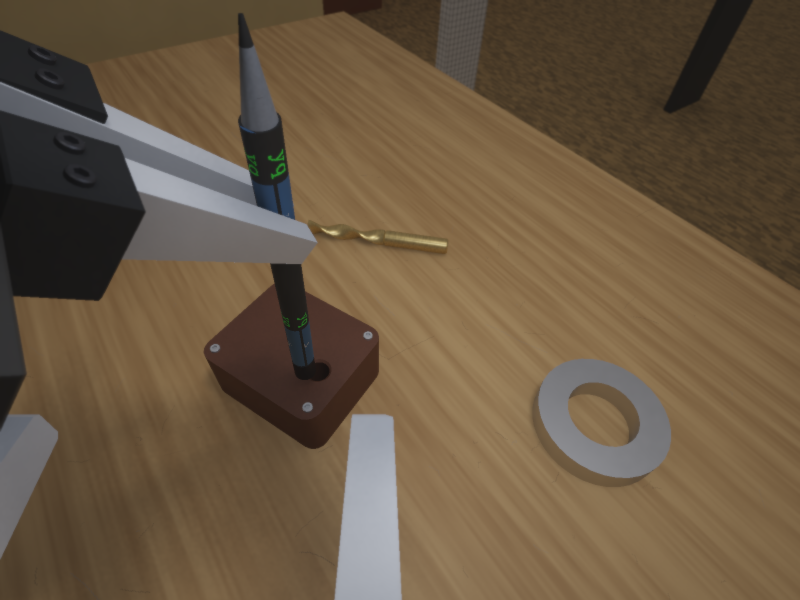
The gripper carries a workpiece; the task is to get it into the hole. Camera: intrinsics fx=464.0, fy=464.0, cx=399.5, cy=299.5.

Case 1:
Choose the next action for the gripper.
Tilt the workpiece's upper end 7° away from the viewer, pivoting on its lower end. Shift the workpiece 5 mm to the right and 2 mm away from the viewer. Then slide it straight in.
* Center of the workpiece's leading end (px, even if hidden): (305, 371)
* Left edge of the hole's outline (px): (307, 372)
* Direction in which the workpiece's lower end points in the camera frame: [-0.09, 0.56, 0.82]
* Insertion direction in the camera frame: [-0.03, 0.65, 0.76]
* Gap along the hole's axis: 5 mm
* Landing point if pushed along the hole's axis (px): (306, 377)
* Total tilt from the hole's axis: 7°
